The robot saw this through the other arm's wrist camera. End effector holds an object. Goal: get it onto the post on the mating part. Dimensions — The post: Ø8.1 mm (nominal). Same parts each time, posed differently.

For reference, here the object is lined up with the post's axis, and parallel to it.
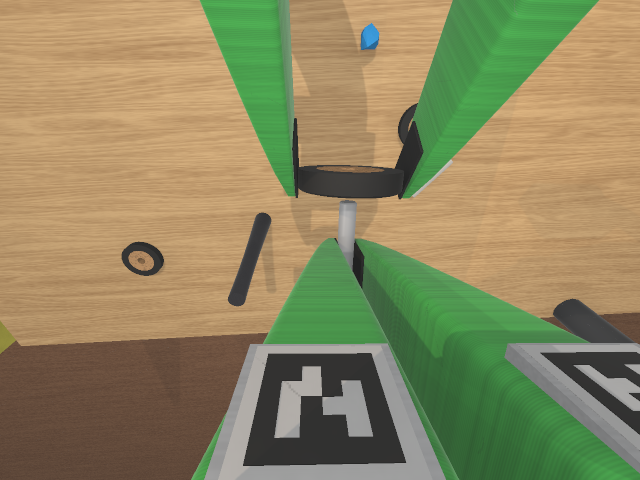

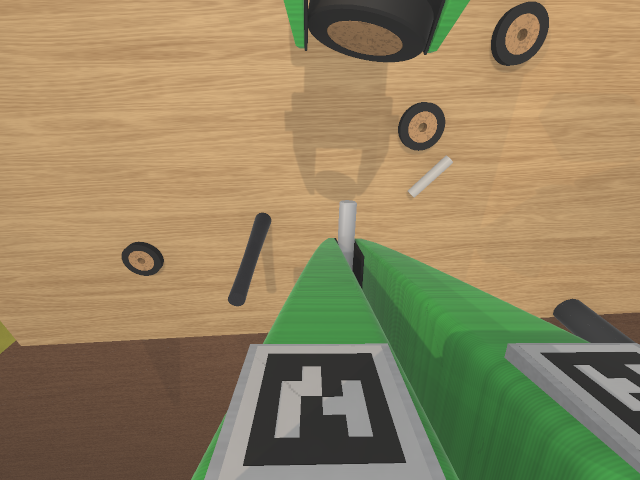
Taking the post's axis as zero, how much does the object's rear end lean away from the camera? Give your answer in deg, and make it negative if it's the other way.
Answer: 2
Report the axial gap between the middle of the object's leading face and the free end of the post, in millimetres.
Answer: 63.6

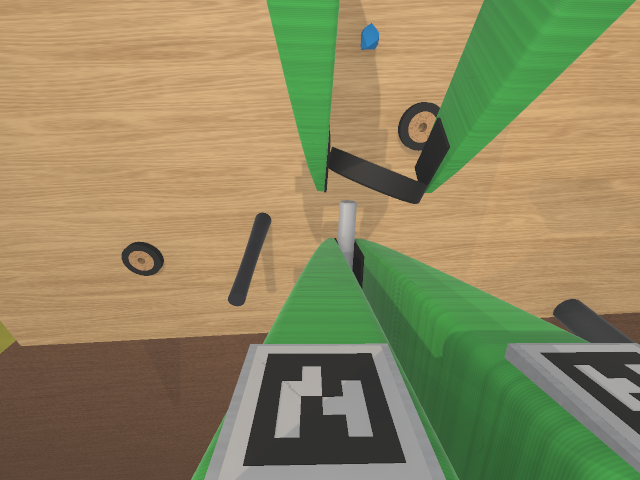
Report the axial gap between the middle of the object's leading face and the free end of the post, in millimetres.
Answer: 7.7

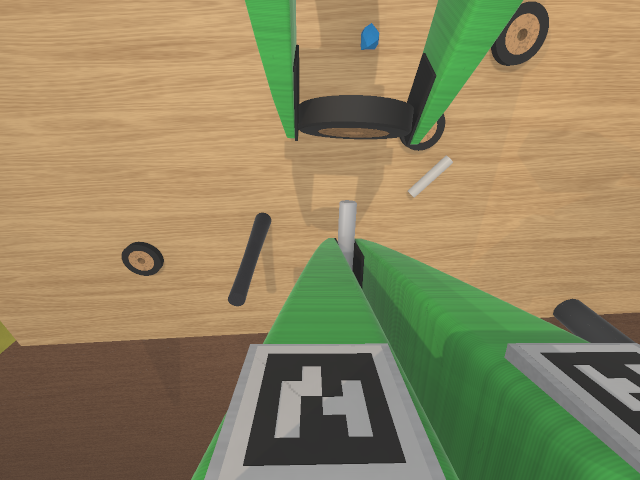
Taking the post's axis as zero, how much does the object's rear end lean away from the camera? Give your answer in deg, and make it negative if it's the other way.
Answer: 5
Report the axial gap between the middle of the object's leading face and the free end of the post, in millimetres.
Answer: 29.6

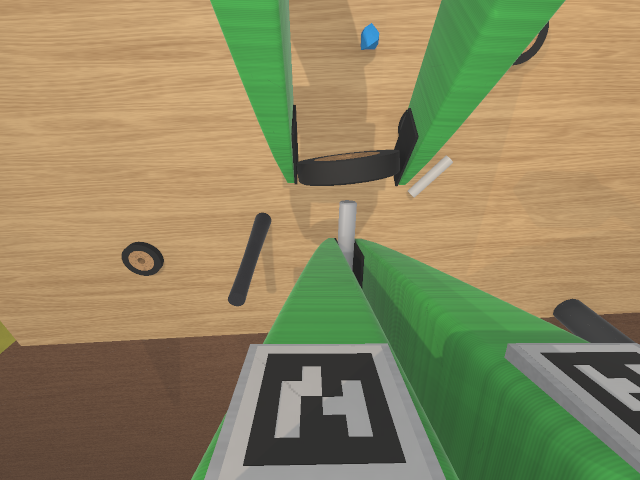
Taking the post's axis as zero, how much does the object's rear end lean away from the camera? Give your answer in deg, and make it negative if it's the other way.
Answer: -2
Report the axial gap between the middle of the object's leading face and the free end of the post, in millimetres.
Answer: 11.0

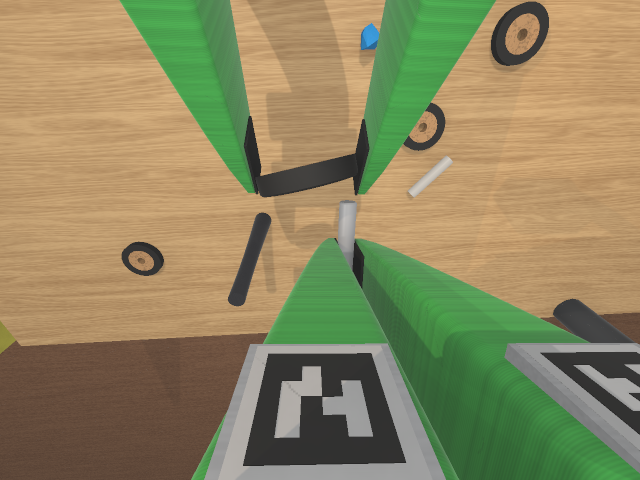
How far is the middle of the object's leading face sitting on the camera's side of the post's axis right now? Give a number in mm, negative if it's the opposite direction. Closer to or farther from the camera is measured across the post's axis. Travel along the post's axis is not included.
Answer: -3.0
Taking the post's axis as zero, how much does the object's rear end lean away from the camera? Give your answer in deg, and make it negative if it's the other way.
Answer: 3
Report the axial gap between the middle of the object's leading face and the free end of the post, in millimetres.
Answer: 6.8

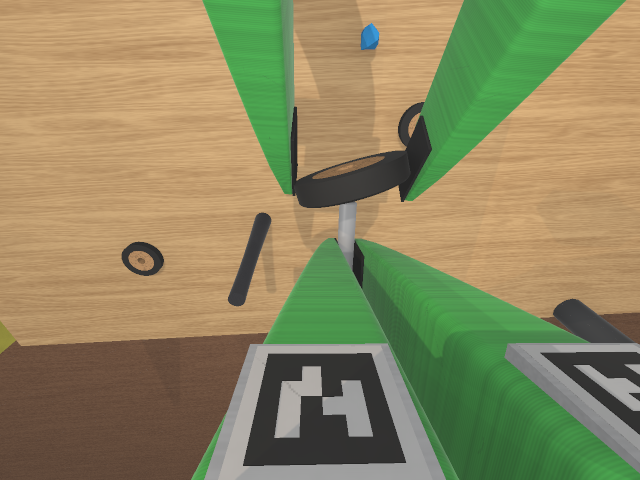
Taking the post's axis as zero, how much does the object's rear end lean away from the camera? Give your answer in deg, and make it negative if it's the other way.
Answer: -3
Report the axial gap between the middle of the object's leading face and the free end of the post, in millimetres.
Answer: 7.7

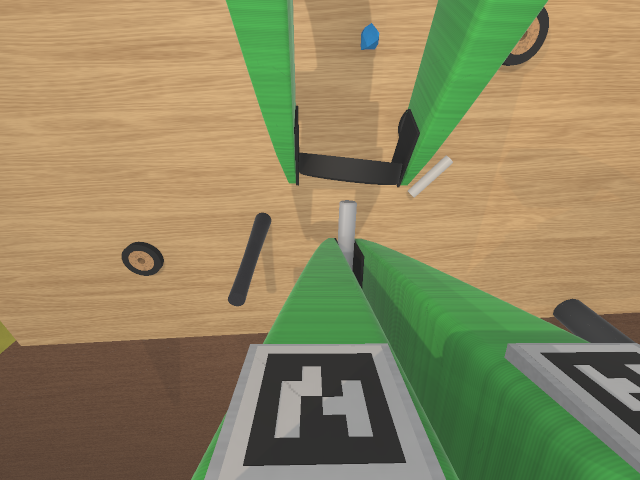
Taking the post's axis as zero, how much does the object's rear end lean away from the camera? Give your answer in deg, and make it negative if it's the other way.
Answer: 3
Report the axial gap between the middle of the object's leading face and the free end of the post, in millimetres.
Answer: 10.2
